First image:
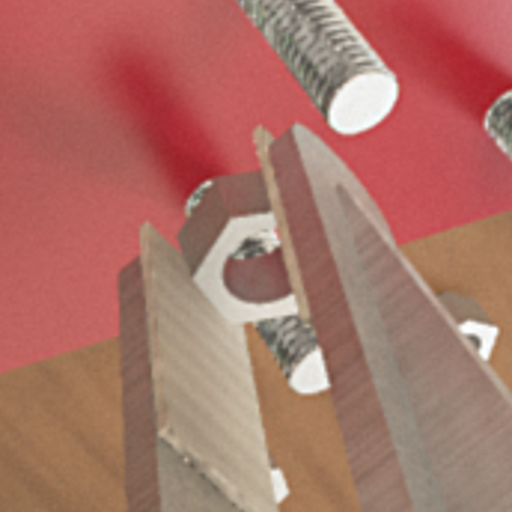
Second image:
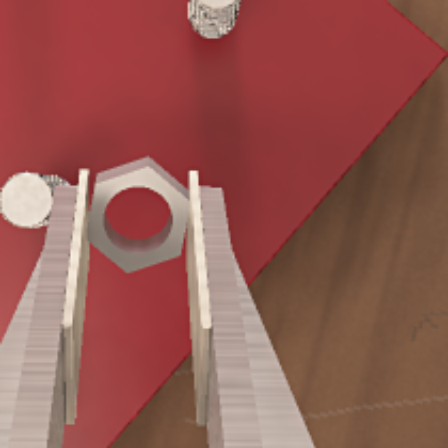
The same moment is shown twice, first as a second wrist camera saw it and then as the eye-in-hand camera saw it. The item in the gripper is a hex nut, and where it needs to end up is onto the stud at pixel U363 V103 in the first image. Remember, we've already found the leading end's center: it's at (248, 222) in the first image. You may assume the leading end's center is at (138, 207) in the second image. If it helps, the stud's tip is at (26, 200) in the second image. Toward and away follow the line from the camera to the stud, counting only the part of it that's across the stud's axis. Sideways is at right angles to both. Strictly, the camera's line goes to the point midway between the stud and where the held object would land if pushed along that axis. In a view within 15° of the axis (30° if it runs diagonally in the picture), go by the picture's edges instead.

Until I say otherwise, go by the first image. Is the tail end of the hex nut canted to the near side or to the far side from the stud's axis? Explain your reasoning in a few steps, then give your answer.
If it were straight, the hex nut would be seen about 54° from end-on
It's seen about 42° from end-on
Its tail end leans 54 - 42 = 12° to the near side, so its leading end points to the far side
=> Near side
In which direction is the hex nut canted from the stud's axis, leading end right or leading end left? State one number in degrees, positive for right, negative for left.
5
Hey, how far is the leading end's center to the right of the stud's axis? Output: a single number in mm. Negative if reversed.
-11.7
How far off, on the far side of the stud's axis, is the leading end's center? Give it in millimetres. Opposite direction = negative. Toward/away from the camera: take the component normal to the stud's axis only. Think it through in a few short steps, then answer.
Leading end at (248, 222), stud at (363, 103)
Gap along the axis ≈ 1.5 mm
Pushed straight on, it lands at (239, 208)
Its miss has a component of 15.0 px to the far side
Scale that way ≈ 8.3 px/mm
Offset = 15.0 / 8.3 = 1.8 mm
=> 1.8
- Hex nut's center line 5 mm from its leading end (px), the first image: (268, 265)
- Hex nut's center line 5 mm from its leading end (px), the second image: (138, 220)
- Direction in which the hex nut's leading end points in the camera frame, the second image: [-0.02, -0.17, 0.98]
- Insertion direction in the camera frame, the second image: [0.02, 0.06, 1.00]
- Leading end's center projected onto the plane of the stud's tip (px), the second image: (138, 207)
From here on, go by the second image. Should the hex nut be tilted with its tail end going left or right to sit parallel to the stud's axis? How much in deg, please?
Left, 2°
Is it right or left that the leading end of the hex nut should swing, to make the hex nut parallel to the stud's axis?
Right
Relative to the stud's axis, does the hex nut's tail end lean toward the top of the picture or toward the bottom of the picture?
Down
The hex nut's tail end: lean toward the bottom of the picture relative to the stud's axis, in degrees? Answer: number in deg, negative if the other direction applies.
14
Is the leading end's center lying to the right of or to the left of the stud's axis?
Right
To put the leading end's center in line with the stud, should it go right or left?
Left
